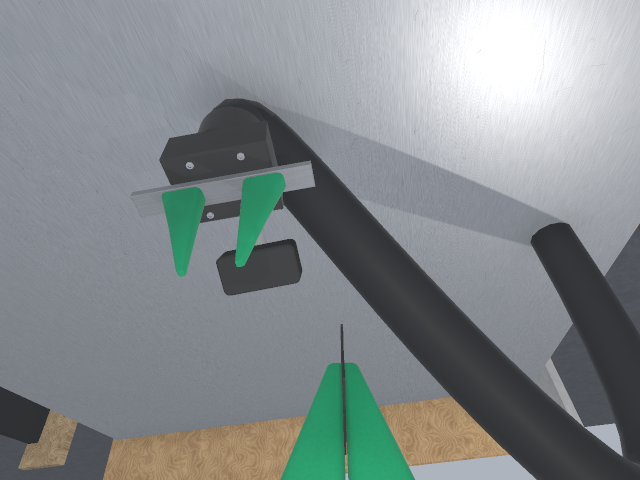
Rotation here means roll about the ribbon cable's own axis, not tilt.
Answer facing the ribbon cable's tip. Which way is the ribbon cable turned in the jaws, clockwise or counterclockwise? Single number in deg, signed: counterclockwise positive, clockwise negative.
1.0
